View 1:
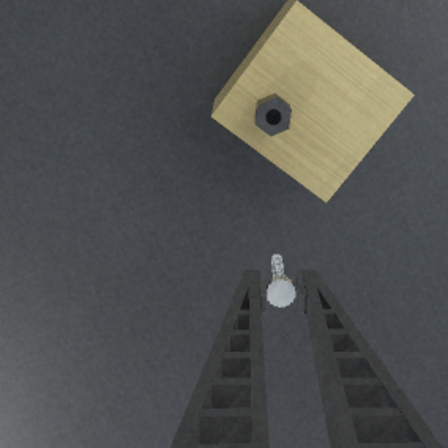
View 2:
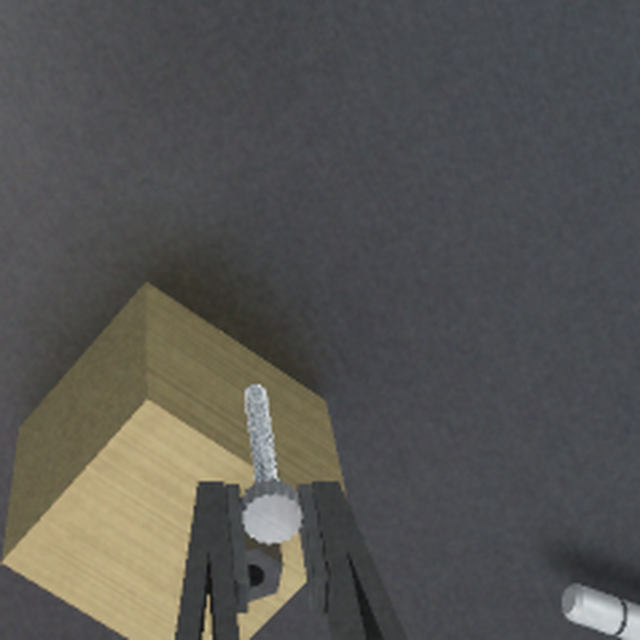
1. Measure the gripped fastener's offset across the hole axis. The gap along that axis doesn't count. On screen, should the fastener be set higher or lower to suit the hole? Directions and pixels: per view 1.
higher

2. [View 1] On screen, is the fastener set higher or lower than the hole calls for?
lower

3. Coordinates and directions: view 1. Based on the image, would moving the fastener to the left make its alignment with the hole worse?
No

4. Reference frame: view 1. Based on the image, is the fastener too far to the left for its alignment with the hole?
No

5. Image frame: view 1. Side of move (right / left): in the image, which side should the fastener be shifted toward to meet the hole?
Left
